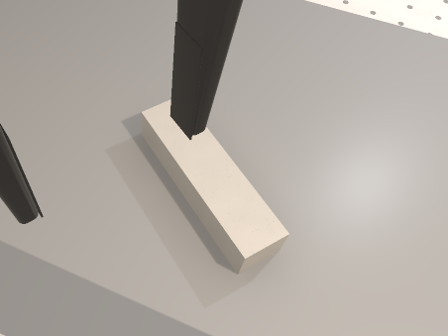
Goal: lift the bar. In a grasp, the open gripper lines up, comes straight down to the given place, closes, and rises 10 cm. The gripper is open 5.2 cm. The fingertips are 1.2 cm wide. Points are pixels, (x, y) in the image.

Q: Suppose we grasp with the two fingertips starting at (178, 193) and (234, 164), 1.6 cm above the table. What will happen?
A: It's held firmly, and lifts cleanly.
